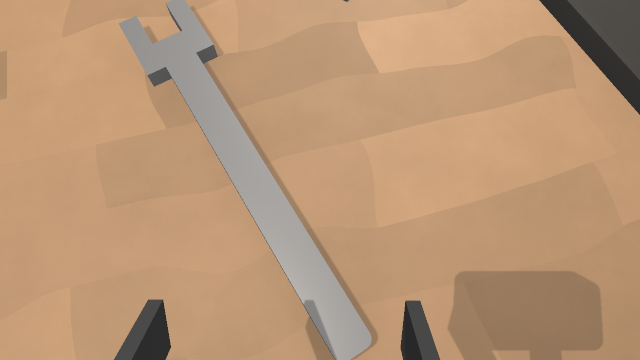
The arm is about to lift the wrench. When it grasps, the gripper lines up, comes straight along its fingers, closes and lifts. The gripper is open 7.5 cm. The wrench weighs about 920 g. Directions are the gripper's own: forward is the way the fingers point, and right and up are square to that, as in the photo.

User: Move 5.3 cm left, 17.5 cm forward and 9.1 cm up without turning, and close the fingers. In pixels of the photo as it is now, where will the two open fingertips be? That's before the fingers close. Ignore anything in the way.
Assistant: (155, 6) and (276, 7)

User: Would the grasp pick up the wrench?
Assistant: No
